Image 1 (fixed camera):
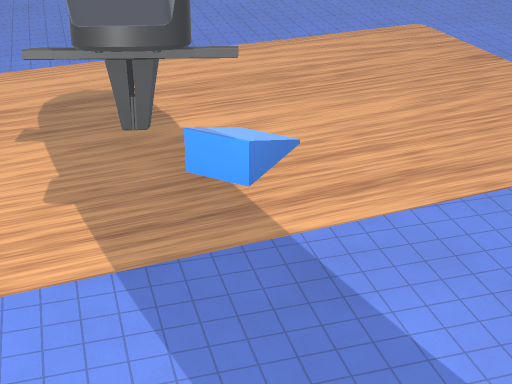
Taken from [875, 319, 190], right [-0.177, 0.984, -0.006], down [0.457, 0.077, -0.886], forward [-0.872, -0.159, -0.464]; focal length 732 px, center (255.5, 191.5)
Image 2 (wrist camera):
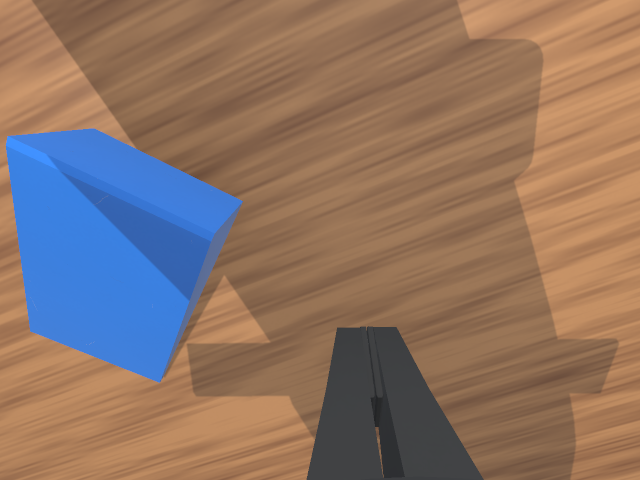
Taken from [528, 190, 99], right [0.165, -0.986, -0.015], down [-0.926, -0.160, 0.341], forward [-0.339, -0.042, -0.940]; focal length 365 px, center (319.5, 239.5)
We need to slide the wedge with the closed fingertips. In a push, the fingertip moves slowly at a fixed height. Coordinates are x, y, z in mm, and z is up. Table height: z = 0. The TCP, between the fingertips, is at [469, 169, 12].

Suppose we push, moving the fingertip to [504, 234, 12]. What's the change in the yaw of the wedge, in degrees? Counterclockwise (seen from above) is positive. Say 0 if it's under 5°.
41
